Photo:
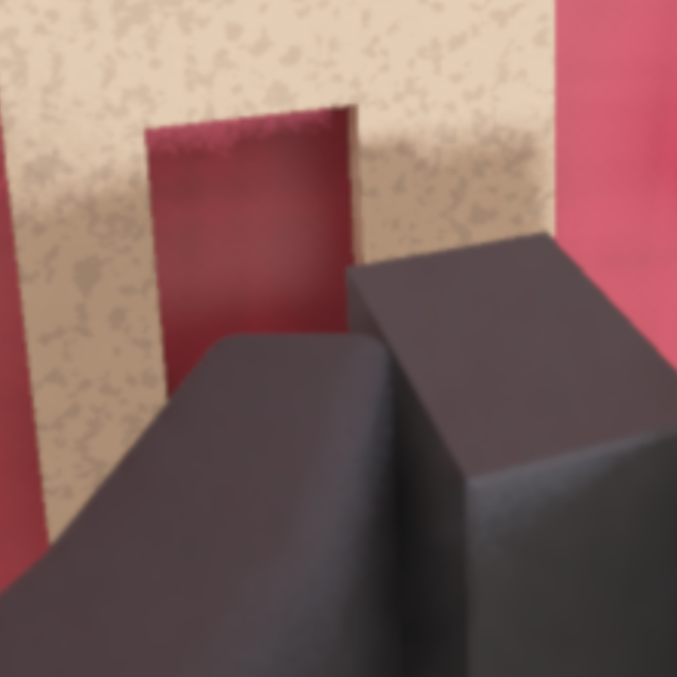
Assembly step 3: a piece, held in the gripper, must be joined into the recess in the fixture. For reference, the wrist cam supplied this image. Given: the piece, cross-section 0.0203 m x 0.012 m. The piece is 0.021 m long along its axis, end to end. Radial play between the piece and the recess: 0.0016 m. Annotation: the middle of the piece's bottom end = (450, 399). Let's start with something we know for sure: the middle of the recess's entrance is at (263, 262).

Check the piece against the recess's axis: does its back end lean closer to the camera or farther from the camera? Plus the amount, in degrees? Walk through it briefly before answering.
If it were straight, the piece would be seen about 34° from end-on
It's seen about 37° from end-on
Its back end leans 37 - 34 = 3° farther from the camera, so its leading end points closer to the camera
Answer: Farther, 3 degrees
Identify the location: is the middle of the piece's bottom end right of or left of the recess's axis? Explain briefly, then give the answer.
Leading end at (450, 399), recess at (263, 262)
Gap along the axis ≈ 25.0 mm
Pushed straight in, it lands at (355, 240)
Its miss has a component of 92.3 px right
Scale that way ≈ 13.69 px/mm
Offset = 92.3 / 13.69 = 6.7 mm
Answer: Right
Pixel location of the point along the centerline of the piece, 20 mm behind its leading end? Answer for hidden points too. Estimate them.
(586, 623)
